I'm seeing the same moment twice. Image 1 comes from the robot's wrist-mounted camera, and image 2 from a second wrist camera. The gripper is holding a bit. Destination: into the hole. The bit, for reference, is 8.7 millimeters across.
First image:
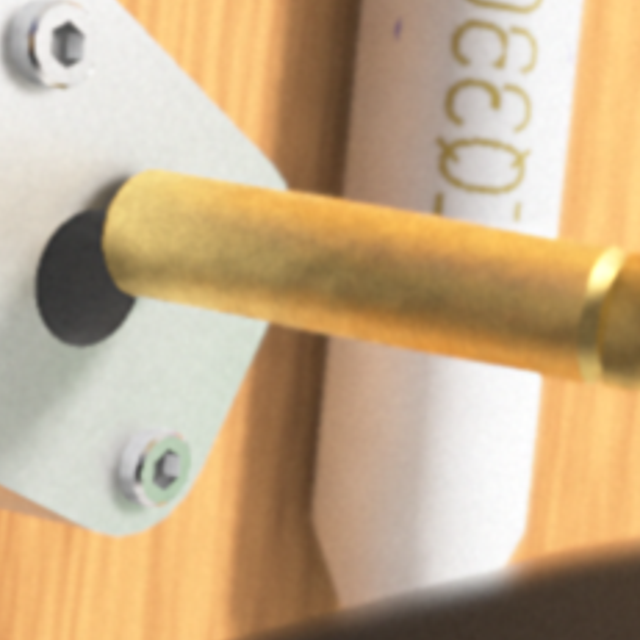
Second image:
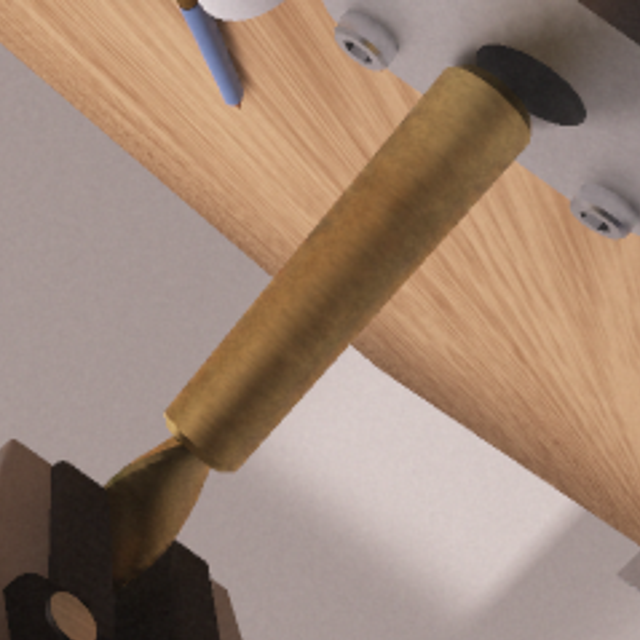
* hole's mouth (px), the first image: (90, 278)
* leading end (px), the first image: (138, 230)
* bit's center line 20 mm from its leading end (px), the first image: (408, 280)
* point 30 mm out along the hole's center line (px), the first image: (501, 347)
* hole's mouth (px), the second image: (530, 86)
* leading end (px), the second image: (494, 97)
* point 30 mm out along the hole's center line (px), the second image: (263, 438)
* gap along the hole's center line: 0.4 mm
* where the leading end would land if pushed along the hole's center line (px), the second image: (498, 92)
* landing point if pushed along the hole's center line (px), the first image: (133, 229)

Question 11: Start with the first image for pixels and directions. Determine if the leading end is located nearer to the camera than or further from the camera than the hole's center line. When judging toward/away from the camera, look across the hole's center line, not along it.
further

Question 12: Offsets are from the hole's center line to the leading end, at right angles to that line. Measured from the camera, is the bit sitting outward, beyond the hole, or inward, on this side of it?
Outward

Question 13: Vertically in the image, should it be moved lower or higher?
Lower

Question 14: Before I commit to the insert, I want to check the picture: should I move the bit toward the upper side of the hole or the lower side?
Move it toward the lower side in the picture.

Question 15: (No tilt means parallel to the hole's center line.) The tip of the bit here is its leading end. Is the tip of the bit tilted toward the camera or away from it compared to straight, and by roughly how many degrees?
Toward the camera, 4.6°

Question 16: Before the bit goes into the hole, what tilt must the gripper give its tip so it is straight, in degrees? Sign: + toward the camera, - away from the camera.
-4.6°

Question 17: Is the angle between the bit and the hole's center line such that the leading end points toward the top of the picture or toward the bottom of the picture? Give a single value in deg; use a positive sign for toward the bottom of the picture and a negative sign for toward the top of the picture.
-1.3

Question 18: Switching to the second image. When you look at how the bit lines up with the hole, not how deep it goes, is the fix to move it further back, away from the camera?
No

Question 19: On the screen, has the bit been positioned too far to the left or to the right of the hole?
It has been positioned too far to the left.
